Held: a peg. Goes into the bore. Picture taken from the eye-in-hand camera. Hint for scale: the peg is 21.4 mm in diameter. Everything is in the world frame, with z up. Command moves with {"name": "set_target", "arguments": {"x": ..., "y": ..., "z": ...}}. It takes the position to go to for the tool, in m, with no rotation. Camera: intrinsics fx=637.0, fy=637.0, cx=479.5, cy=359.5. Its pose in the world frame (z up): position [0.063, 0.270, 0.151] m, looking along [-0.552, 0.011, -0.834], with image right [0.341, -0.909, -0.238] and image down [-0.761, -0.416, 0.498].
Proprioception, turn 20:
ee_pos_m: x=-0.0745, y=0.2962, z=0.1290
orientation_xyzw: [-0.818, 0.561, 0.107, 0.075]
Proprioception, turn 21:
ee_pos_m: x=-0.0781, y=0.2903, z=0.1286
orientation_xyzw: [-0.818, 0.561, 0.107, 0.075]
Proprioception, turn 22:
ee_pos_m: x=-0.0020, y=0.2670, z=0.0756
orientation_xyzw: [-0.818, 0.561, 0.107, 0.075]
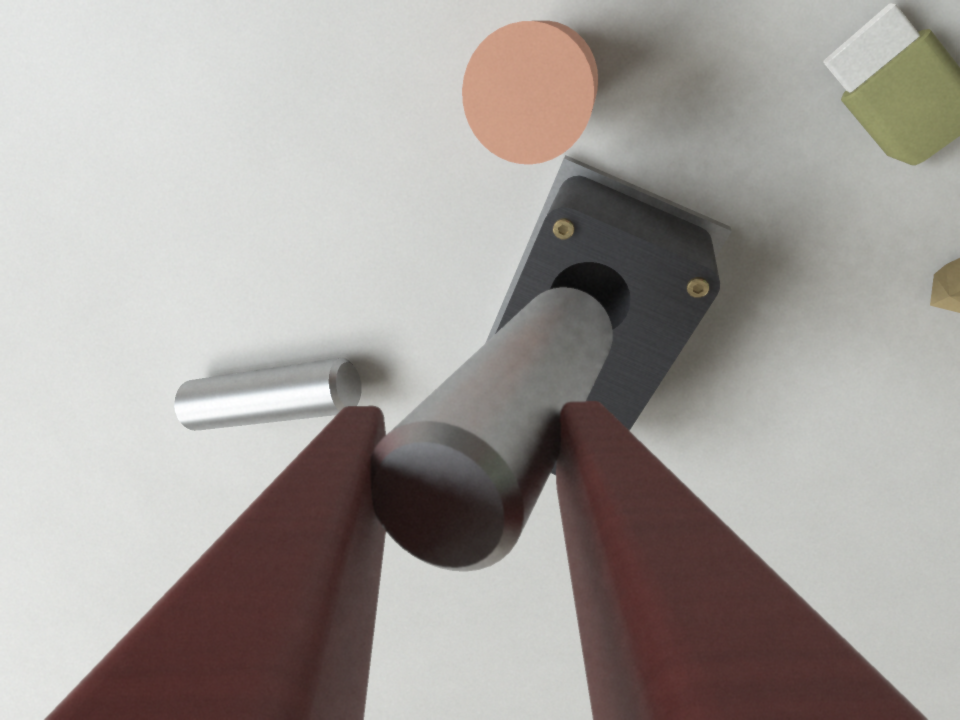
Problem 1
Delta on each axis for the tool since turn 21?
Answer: x=0.0761, y=-0.0233, z=-0.0530
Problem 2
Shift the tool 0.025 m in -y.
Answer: {"name": "set_target", "arguments": {"x": -0.0020, "y": 0.2420, "z": 0.0756}}
